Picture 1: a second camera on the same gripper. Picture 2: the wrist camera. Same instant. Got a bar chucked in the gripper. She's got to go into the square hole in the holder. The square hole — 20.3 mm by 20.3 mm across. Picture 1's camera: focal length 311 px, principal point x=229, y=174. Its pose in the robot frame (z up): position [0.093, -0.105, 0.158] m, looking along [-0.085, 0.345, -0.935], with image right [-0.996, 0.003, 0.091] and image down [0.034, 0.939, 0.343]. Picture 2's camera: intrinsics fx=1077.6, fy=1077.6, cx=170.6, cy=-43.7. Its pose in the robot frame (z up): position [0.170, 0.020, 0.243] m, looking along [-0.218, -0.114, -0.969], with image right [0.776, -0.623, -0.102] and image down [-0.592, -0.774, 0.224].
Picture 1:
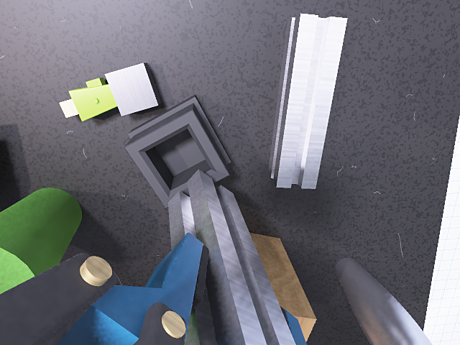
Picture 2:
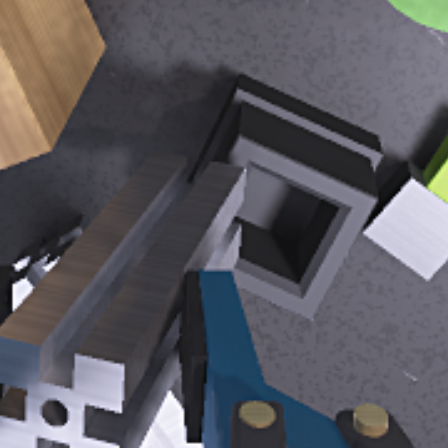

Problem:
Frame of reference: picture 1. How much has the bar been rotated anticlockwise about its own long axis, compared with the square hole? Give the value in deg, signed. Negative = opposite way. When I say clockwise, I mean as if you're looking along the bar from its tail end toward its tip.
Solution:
+20.6

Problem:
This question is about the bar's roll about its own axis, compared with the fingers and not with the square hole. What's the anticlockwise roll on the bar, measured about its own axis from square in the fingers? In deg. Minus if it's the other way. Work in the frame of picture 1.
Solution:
-0.6

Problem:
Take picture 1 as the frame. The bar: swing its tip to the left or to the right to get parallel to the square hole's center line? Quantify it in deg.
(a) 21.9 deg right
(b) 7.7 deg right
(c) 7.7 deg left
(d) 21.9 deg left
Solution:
b

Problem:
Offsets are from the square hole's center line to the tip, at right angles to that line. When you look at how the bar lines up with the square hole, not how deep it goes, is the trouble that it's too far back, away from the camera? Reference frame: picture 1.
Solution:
Yes

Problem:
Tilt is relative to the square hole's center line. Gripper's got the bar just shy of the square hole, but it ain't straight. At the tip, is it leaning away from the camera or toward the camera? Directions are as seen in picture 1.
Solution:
Toward

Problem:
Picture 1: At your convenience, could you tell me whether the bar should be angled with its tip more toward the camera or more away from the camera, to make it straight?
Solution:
Away
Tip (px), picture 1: x=201, y=197
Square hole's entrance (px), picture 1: x=178, y=161
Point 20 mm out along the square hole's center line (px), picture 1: x=175, y=178
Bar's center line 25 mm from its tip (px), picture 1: x=210, y=235
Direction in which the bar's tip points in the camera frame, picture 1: [-0.21, -0.47, 0.86]
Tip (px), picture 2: x=195, y=203
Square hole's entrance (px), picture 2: x=275, y=230
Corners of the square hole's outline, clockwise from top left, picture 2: x=252, y=170, x=340, y=210, x=298, y=289, x=212, y=249
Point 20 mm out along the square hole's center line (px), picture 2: x=275, y=279
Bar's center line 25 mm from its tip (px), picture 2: x=160, y=255
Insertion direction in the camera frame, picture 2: [0.10, -0.22, 0.97]
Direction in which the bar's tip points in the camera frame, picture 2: [0.28, -0.17, 0.94]
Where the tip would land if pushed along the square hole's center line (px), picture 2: x=196, y=197
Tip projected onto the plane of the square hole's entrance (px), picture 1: x=201, y=195

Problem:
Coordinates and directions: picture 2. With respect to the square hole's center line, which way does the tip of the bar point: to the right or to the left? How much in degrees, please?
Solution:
10.9 deg right

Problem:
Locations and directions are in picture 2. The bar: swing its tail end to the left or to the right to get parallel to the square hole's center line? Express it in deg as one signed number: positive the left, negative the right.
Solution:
-10.9

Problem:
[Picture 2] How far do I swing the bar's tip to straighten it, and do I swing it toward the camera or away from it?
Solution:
1.7°, toward the camera
